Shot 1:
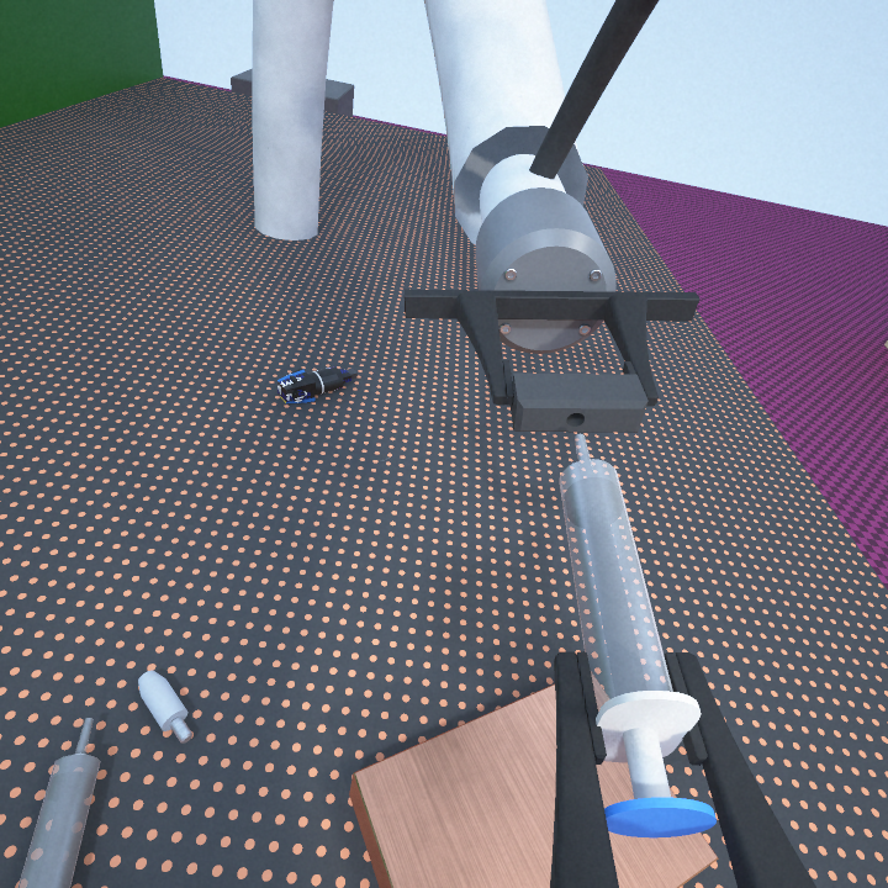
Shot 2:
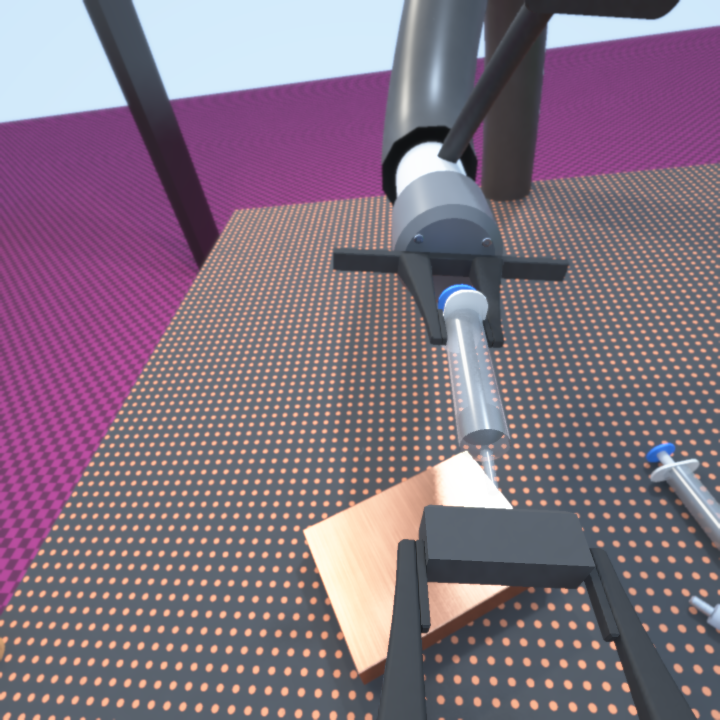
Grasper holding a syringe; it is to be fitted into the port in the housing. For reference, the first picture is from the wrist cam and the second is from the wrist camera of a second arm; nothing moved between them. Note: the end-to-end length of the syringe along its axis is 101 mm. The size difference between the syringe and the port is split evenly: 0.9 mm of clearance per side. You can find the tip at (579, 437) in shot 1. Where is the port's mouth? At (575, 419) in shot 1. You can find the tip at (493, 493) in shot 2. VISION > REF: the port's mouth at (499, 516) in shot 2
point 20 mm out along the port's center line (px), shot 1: (587, 463)
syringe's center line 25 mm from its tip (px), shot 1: (591, 498)
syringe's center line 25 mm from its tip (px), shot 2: (481, 428)
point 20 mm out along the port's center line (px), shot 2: (486, 458)
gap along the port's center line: 8 mm
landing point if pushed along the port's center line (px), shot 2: (498, 517)
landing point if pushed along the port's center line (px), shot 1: (575, 421)
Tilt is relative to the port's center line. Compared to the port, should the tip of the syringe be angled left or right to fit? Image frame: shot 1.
Left.
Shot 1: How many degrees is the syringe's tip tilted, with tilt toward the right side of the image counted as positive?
2°
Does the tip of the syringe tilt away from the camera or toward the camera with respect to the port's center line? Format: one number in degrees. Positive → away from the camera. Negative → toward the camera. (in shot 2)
-1
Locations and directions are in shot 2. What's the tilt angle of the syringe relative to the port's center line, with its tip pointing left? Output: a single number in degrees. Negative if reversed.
2
